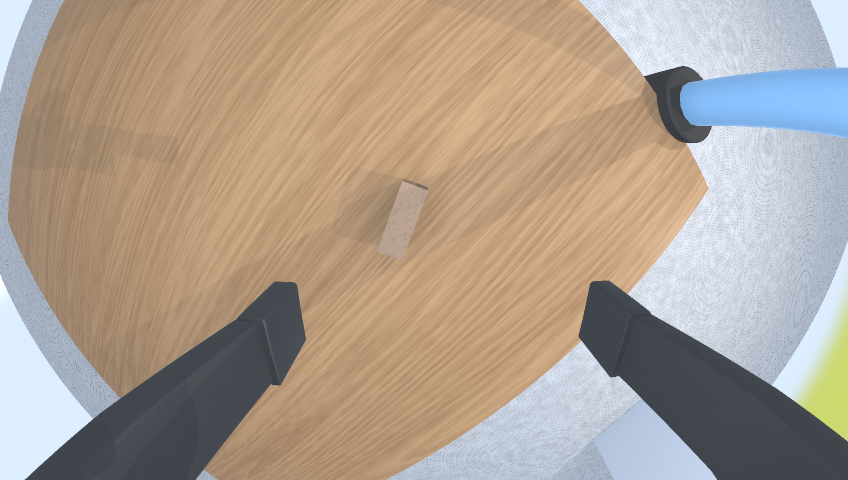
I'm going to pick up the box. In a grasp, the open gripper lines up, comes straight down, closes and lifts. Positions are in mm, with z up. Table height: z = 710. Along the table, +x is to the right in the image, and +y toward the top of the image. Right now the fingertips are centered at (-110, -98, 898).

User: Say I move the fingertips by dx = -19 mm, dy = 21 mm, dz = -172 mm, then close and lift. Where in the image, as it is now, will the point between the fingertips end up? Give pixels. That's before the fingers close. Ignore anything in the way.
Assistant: (409, 195)

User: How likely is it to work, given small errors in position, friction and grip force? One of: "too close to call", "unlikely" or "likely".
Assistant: likely

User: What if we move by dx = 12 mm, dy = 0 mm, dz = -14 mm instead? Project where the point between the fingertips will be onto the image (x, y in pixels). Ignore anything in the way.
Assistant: (475, 299)

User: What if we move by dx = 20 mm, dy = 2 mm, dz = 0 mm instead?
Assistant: (503, 309)

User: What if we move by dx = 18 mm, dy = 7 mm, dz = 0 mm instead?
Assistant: (499, 299)

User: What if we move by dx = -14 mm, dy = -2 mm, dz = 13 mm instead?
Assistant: (407, 342)

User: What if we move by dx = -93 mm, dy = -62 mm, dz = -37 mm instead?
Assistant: (277, 372)

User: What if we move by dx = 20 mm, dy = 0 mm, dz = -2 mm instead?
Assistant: (503, 312)

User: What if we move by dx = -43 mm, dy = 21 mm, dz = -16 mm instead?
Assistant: (334, 246)

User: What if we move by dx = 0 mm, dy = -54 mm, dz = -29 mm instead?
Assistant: (439, 380)
